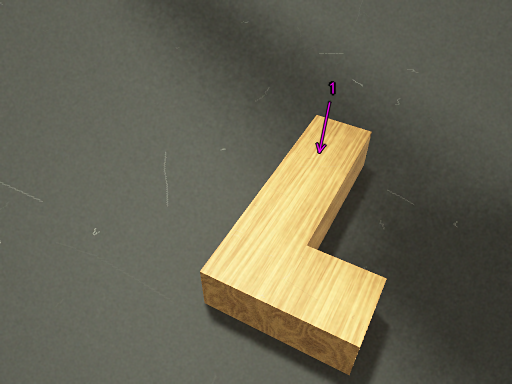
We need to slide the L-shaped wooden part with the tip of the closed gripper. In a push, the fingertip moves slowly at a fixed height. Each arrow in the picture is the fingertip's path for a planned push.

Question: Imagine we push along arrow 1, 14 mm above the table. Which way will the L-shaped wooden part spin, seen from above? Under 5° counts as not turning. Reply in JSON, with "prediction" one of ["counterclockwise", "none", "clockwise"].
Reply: {"prediction": "none"}
